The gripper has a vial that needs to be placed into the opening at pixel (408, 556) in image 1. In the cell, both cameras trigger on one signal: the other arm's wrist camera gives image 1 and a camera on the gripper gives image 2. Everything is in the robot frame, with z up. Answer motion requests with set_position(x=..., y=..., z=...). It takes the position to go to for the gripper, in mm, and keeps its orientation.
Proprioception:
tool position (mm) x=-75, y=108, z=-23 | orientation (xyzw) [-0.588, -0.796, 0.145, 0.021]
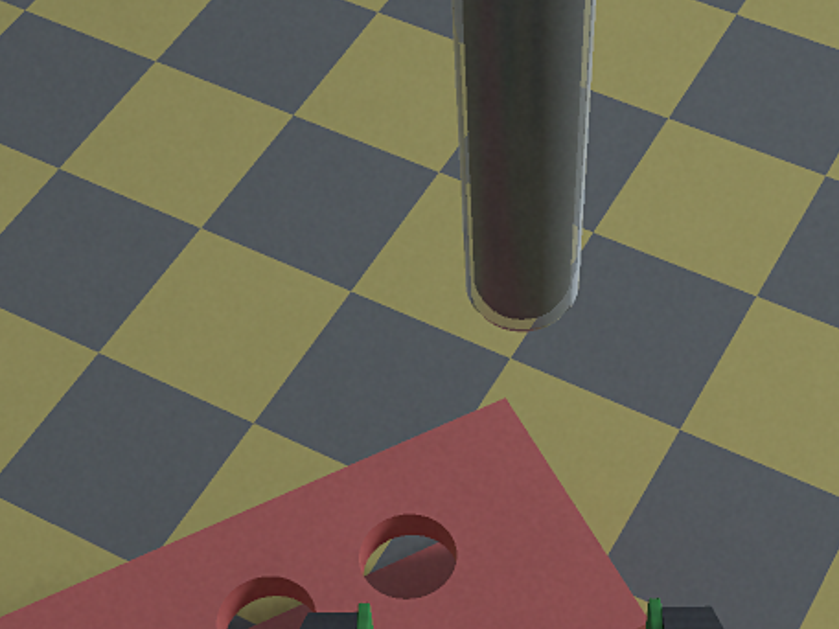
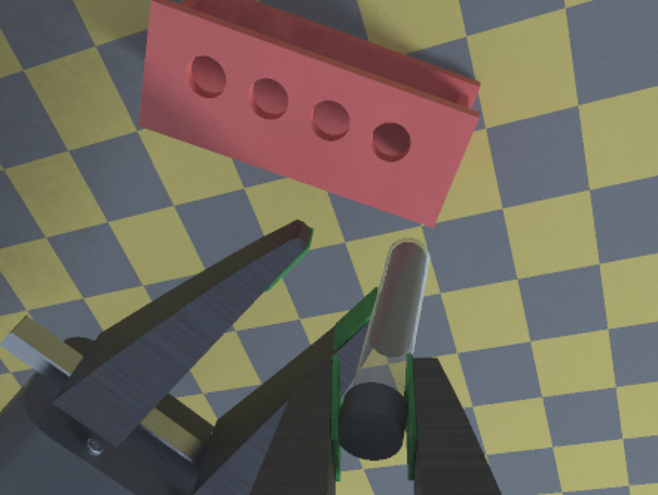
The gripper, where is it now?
x=-75, y=108, z=-23
